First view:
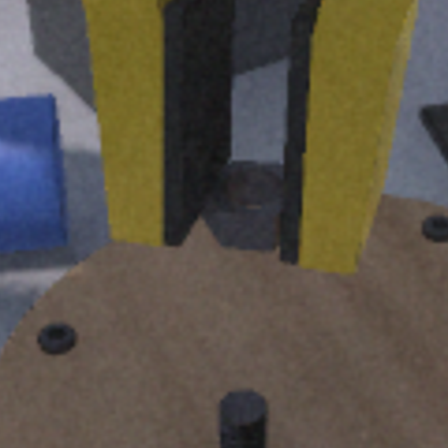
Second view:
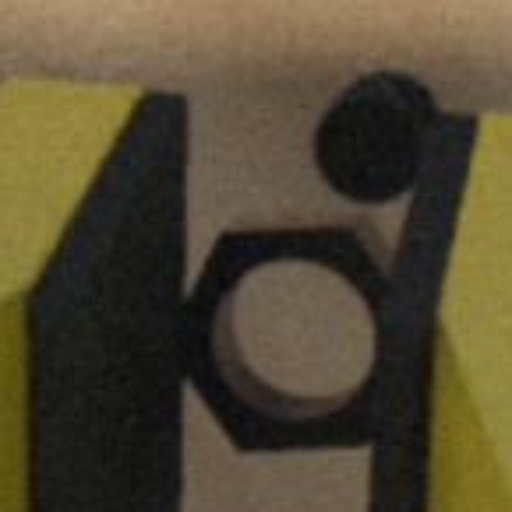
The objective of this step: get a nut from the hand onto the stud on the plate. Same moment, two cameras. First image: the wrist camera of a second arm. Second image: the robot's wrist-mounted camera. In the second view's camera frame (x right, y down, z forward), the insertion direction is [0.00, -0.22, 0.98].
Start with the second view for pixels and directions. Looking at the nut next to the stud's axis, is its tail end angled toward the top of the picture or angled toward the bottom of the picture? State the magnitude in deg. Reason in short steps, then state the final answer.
Leading end at (310, 320)
10 mm back along its center line: (276, 360)
If it were straight, that would be at (283, 362)
The difference has a component of 1.6 px toward the top of the picture
At about 23.89 px/mm, that's 1.6 / 23.89 = 0.1 mm
Its tail end leans asin(0.1 / 10) = 1° that way, so its leading end points toward the bottom of the picture
Answer: 1° up
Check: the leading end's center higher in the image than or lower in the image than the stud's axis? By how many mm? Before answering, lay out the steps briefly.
Leading end at (310, 320), stud at (369, 149)
Gap along the axis ≈ 23.9 mm
Pushed straight on, it lands at (361, 240)
Its miss has a component of 91.7 px toward the bottom of the picture
Scale that way ≈ 19.48 px/mm
Offset = 91.7 / 19.48 = 4.7 mm
Answer: 4.7 mm lower
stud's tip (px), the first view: (243, 405)
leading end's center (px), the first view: (252, 224)
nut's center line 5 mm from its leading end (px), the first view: (253, 188)
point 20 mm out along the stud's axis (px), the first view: (241, 278)
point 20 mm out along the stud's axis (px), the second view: (328, 202)
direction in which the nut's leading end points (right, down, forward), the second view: [0.03, -0.22, 0.98]
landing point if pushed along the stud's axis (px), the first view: (253, 378)
